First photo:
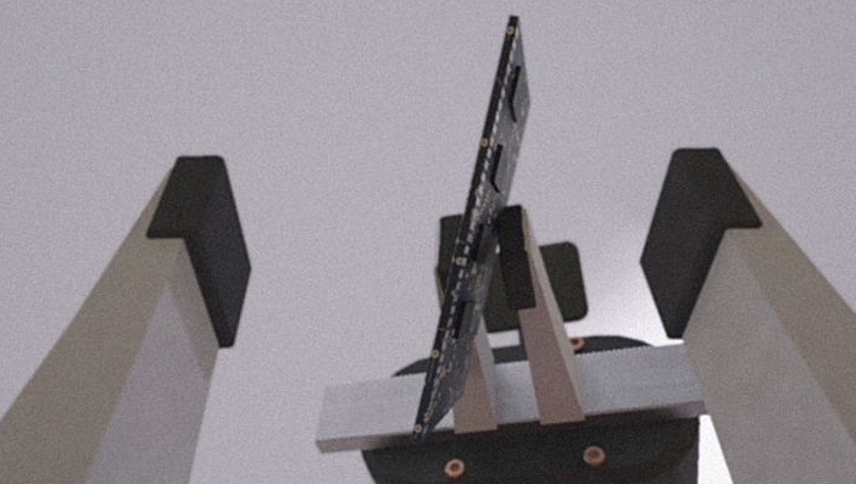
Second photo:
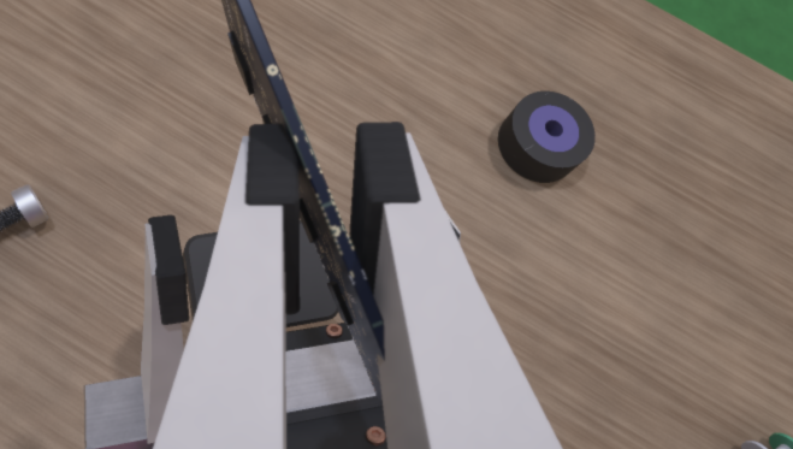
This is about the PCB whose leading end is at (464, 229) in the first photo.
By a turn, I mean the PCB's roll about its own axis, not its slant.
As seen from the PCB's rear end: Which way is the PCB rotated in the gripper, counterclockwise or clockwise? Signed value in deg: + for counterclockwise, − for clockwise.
21

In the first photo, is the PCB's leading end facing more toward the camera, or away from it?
Toward
